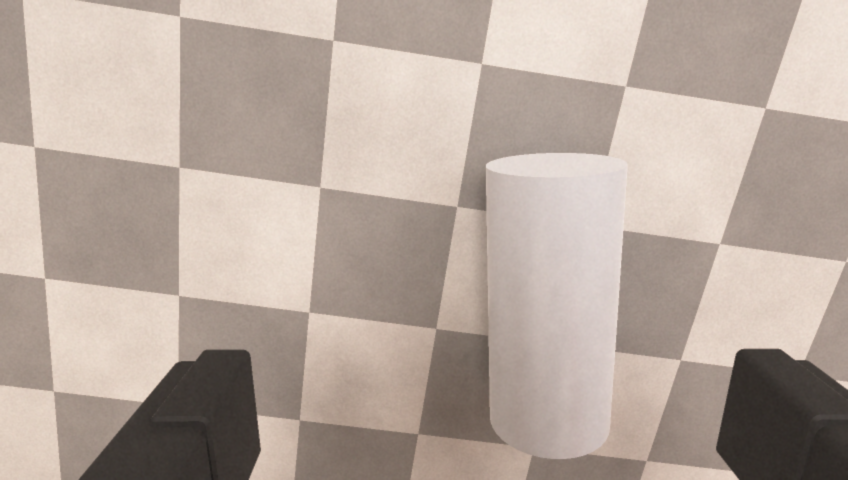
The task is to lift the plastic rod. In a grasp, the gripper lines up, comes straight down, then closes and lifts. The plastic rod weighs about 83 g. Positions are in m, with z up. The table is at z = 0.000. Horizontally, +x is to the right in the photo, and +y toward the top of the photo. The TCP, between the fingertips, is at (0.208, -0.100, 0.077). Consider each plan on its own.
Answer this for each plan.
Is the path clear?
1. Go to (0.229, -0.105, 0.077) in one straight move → Yes
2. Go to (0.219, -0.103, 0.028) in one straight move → Yes
